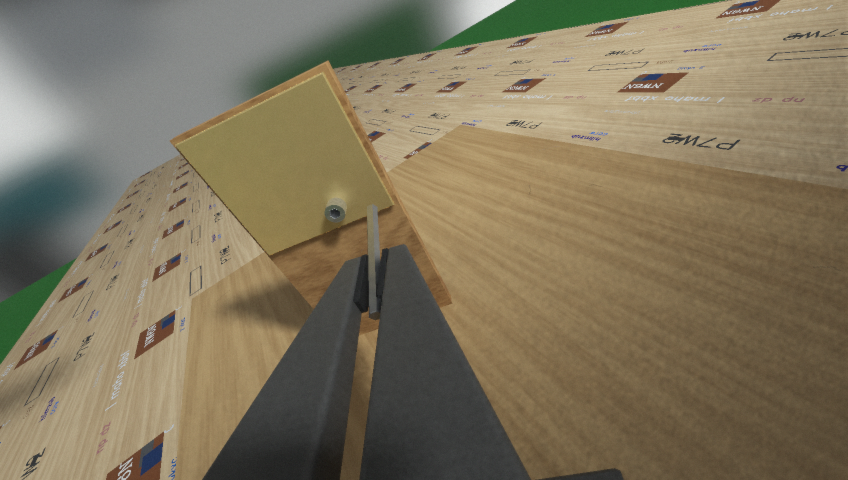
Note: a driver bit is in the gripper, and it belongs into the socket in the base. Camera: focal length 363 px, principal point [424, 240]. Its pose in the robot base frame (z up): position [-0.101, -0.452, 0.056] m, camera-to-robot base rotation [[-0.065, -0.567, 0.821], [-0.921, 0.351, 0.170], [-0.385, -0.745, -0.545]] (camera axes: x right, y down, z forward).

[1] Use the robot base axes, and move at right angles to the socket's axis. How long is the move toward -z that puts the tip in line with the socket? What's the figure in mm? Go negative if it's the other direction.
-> 0.0

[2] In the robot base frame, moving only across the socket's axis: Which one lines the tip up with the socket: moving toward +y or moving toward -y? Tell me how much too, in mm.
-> 18.0 mm +y

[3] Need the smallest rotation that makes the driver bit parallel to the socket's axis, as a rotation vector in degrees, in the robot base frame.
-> [0, 6, -2]

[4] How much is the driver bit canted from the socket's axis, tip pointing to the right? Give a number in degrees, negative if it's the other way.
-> -5

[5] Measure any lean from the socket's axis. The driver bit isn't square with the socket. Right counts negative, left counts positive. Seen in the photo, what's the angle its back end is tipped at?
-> -5°

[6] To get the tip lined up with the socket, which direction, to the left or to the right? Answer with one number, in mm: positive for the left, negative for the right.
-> 14.2

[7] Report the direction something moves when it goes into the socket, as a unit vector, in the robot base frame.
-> [1.00, 0.00, 0.00]

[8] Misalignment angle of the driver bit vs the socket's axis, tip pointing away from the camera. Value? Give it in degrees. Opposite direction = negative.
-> -4

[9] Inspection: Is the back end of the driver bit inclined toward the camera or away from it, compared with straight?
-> The back end is inclined 4° away from the camera.

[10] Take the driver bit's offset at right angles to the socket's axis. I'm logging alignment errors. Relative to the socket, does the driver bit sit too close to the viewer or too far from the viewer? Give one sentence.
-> It sits too close to the viewer.

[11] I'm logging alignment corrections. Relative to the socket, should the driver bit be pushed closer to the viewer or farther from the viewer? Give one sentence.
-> It should be pushed farther from the viewer.
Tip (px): [372, 208]
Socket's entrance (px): [334, 213]
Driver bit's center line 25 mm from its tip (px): [373, 249]
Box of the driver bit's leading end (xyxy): [366, 203, 377, 212]
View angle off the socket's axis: 32 degrees
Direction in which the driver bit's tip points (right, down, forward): [-0.13, -0.63, 0.77]
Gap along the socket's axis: 8.6 mm
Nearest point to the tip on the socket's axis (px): [332, 224]
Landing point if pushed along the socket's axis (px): [373, 198]
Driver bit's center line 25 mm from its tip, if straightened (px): [368, 244]
